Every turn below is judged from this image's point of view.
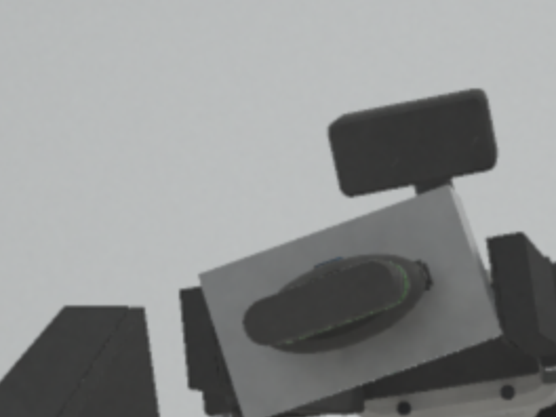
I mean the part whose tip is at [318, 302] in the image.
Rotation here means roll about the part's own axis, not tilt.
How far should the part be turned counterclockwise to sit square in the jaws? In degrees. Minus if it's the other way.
-10

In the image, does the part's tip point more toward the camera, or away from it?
toward
